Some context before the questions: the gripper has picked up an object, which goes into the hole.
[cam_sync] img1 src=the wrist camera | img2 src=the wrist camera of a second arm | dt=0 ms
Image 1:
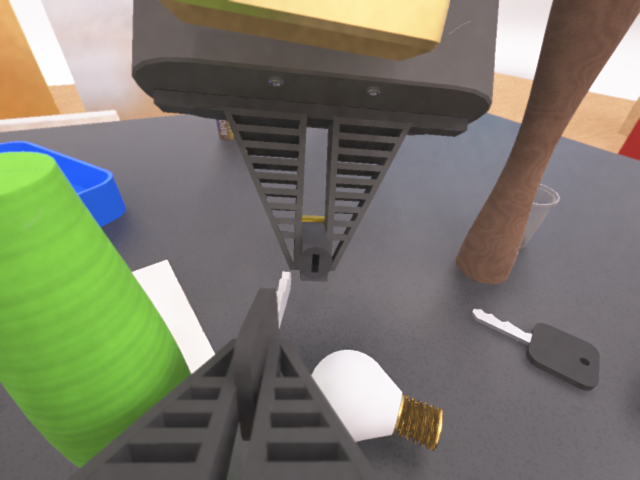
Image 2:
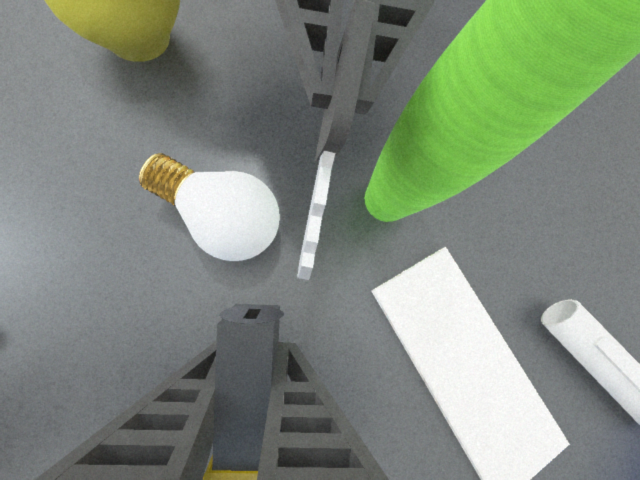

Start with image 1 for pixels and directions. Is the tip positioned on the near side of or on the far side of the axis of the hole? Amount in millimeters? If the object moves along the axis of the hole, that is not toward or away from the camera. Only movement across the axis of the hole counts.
Far side, 0.4 mm
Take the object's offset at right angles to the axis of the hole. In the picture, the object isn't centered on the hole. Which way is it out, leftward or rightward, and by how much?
Leftward, 10.4 mm
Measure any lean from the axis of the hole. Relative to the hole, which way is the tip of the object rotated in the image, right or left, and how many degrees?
Right, 9 degrees
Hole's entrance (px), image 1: [315, 263]
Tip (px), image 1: [287, 276]
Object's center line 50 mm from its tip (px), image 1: [250, 390]
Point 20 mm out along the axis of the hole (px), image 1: [320, 289]
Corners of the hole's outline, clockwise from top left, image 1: [312, 254], [319, 254], [318, 272], [311, 272]
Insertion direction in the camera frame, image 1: [-0.09, -0.35, 0.93]
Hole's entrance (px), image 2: [252, 313]
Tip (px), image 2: [303, 278]
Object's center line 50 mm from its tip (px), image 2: [349, 49]
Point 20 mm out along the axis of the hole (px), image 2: [256, 218]
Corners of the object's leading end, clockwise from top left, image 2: [297, 276], [308, 278], [308, 280], [297, 278]
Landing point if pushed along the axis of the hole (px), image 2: [301, 312]
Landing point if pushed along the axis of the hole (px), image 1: [287, 267]
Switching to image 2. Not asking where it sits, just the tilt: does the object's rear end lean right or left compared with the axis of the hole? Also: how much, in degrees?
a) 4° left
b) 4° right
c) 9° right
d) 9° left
c
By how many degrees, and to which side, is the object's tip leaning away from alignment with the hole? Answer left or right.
9 degrees, left
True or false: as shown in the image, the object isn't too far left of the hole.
True
